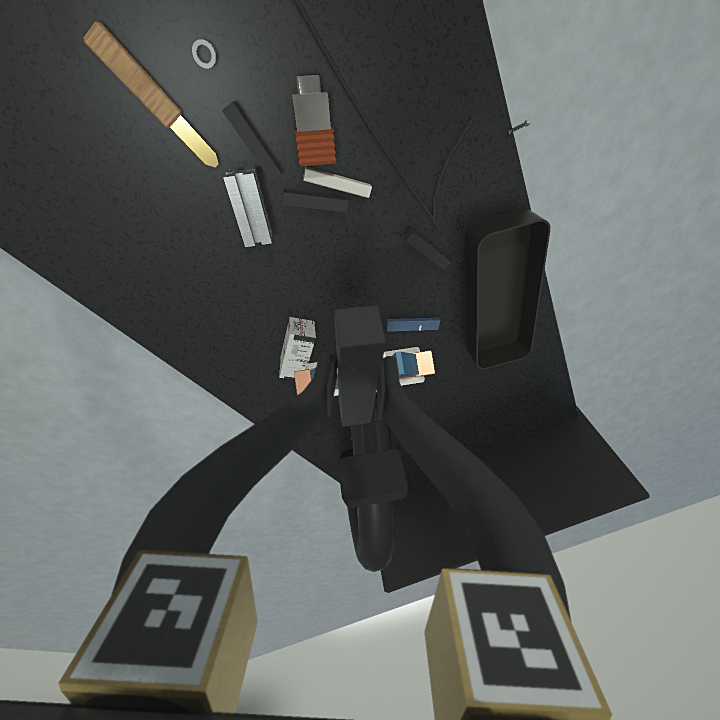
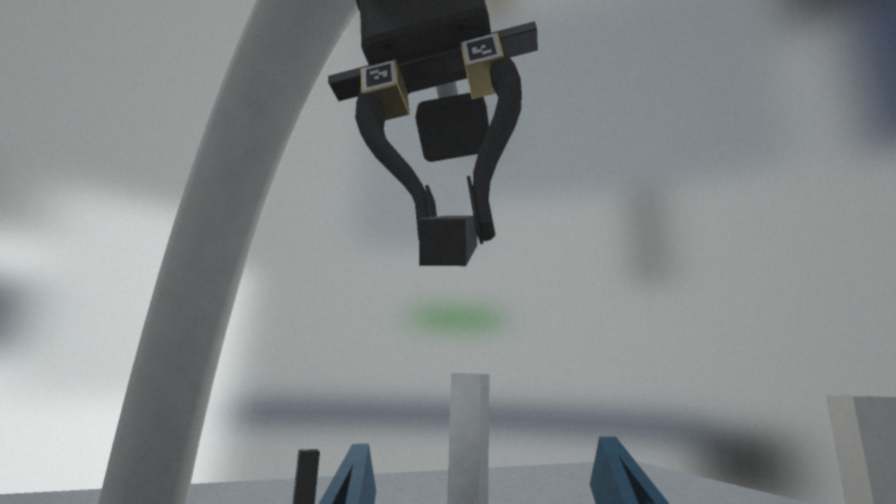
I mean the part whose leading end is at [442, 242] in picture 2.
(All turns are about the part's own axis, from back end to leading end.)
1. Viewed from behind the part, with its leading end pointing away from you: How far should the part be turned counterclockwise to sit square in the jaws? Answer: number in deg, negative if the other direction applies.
-12

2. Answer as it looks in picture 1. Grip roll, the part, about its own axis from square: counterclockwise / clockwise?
counterclockwise

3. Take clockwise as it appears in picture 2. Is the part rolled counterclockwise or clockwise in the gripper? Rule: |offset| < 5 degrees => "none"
clockwise
